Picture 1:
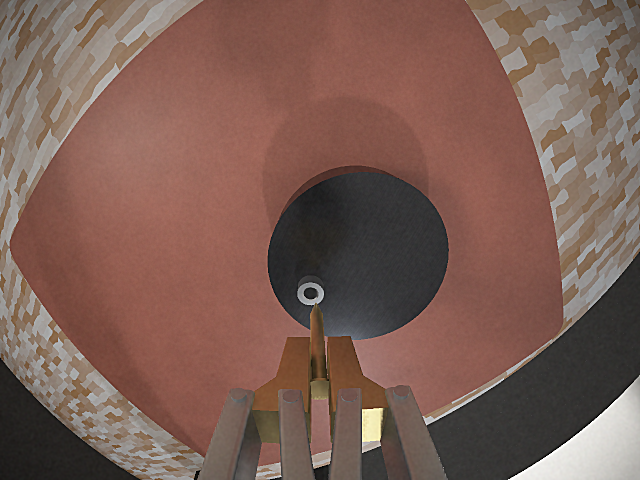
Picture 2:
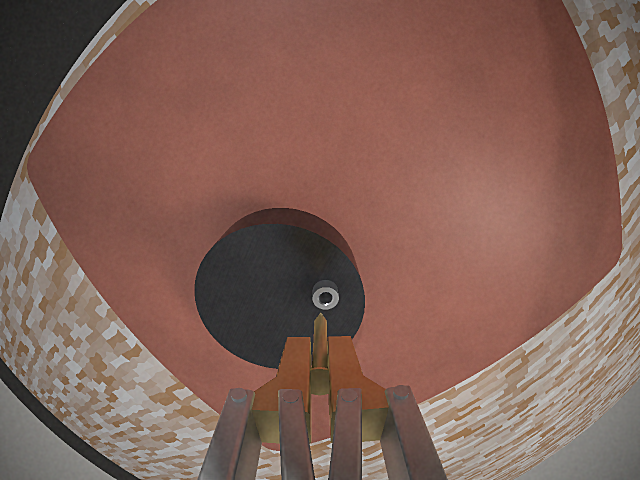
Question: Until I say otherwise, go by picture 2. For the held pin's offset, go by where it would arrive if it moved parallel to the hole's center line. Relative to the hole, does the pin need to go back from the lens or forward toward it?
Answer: Forward toward the lens, 1.5 mm.
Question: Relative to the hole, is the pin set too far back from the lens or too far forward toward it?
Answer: Too far back from the lens, 1.5 mm.
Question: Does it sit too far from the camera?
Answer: Yes.
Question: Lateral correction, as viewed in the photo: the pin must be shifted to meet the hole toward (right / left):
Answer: Right
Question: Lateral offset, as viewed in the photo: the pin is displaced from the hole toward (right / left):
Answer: Left
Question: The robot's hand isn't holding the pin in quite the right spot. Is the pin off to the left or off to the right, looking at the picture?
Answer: It's off to the left.
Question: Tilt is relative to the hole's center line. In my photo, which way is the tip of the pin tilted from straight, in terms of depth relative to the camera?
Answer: Away from the camera
